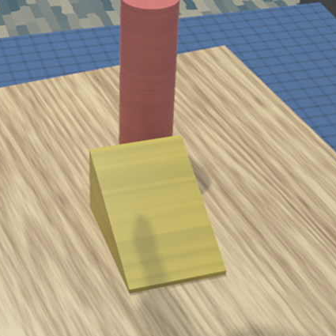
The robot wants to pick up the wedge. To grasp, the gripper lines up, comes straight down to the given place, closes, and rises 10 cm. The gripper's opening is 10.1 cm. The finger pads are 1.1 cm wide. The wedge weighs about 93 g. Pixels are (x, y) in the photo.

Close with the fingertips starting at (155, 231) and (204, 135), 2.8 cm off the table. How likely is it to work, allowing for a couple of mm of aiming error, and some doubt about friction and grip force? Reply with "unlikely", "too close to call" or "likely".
unlikely
